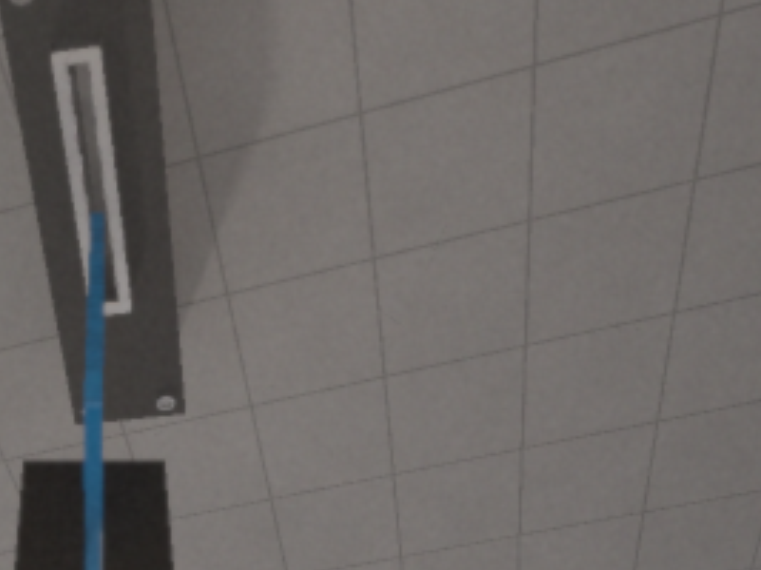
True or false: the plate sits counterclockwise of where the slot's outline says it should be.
False.

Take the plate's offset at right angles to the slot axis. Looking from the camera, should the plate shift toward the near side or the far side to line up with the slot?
Near side

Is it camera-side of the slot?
No.

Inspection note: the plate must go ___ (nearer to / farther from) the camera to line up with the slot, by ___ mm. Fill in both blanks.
Nearer to, 19.6 mm
